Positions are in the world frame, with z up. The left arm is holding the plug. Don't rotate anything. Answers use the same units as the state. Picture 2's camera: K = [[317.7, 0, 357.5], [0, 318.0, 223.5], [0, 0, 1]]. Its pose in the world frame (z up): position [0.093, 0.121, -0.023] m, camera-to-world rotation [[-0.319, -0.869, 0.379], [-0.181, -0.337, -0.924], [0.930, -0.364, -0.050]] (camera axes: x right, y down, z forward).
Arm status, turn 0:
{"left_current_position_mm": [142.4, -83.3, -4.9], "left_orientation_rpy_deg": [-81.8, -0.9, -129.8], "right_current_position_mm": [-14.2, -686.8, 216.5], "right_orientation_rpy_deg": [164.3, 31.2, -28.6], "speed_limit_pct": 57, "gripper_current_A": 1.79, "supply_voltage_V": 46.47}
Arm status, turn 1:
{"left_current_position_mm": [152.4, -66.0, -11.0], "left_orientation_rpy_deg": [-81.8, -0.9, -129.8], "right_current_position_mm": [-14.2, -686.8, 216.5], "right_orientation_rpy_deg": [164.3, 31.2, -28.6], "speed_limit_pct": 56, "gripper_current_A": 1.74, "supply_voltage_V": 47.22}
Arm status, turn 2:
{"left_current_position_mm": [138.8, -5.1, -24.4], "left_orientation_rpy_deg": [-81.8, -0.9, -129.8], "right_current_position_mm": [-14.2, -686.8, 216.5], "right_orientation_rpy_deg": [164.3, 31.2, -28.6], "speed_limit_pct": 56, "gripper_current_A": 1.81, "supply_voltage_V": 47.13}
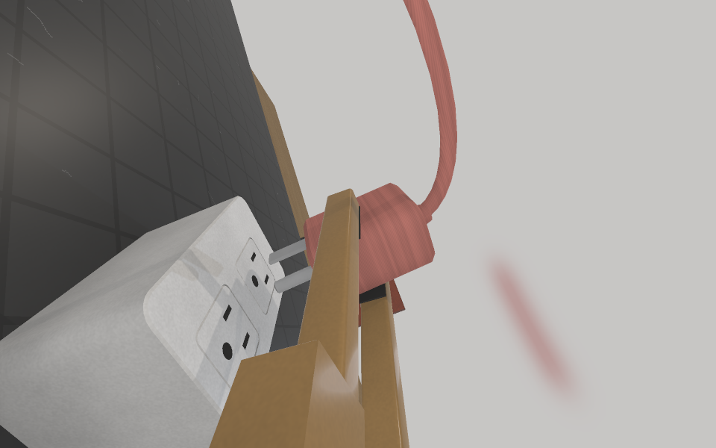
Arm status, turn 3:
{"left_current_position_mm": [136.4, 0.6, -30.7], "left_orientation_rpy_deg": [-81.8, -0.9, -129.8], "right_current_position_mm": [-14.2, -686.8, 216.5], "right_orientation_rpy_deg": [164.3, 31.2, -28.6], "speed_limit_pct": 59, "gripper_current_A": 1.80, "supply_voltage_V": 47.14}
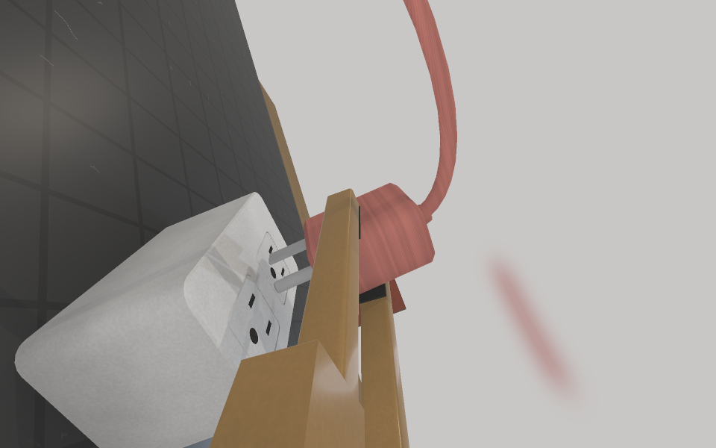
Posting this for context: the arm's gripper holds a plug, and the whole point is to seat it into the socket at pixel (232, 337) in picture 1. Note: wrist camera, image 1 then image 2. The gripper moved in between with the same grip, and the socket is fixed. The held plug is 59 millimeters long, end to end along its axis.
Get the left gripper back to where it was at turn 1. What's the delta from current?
[16.0, -66.6, 19.7]
